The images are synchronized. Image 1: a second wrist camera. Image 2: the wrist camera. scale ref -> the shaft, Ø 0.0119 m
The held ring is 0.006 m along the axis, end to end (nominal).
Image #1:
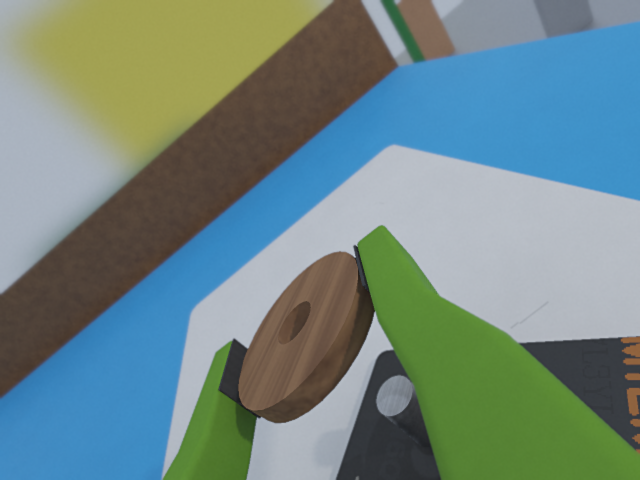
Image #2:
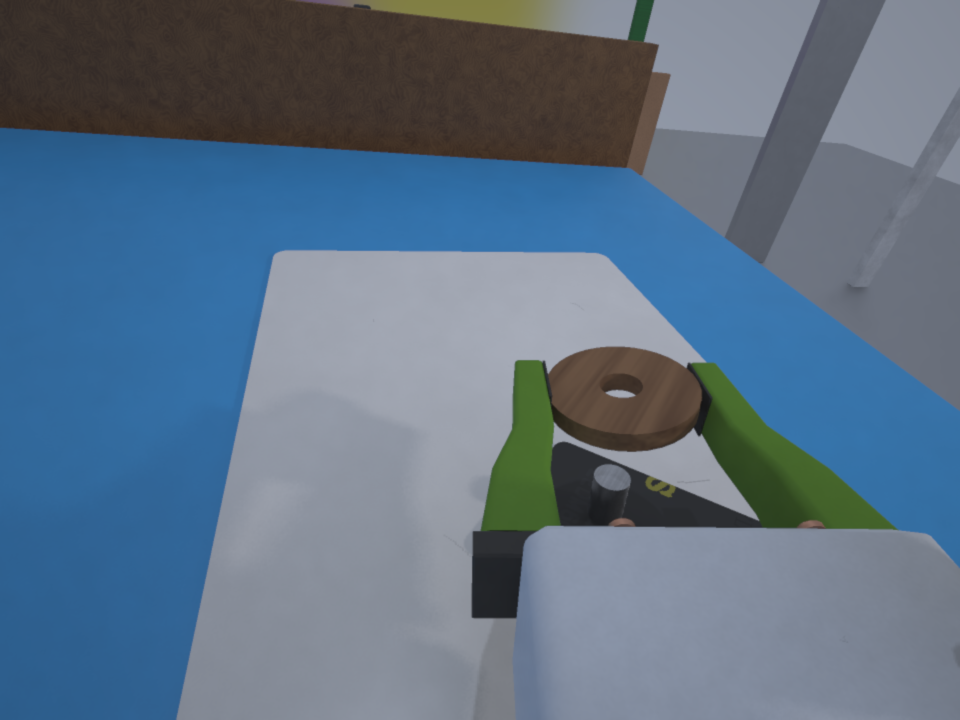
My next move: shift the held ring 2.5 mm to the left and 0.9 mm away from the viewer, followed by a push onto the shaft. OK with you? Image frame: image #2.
No. That move goes the wrong way. Swing the held ring's back end 5.5° to the right, pivoting on its leading end. Move the held ring 2.5 mm to the right and 0.9 mm away from the viewer. Then guide it straight on.
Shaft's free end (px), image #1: (393, 395)
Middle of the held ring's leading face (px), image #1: (313, 335)
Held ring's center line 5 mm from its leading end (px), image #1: (298, 325)
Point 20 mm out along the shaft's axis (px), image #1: (348, 354)
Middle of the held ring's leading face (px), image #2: (619, 402)
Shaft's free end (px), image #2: (612, 477)
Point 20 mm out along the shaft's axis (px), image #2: (622, 430)
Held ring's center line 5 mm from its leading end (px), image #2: (620, 388)
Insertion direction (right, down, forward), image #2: [-0.02, 0.84, 0.53]
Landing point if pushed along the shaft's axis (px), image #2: (604, 477)
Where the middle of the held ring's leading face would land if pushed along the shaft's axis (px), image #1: (386, 399)
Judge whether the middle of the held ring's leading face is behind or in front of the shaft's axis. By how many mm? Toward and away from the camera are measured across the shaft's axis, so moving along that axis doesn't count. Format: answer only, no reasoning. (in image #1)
Behind, 1.2 mm
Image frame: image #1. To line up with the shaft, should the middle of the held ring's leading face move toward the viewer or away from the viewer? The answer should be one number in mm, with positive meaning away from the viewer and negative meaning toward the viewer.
-1.2
